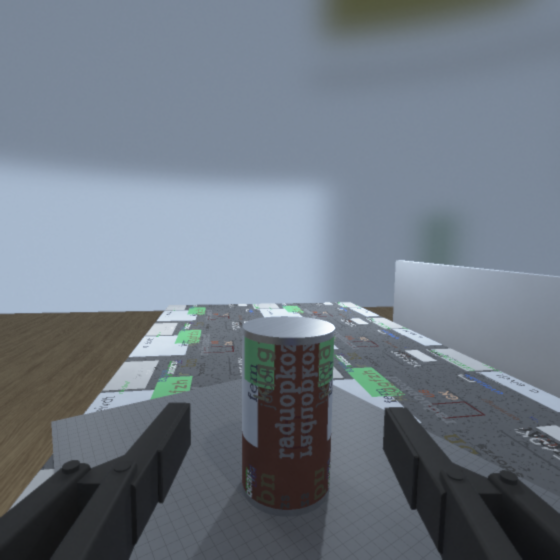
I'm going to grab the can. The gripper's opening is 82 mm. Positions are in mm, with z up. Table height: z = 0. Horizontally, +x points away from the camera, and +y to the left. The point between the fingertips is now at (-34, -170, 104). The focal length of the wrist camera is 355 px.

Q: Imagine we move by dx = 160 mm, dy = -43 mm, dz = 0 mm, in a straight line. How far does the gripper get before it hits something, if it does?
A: About 87 mm

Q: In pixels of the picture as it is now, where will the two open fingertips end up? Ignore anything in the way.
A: (285, 331) and (379, 333)

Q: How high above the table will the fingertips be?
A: 104 mm
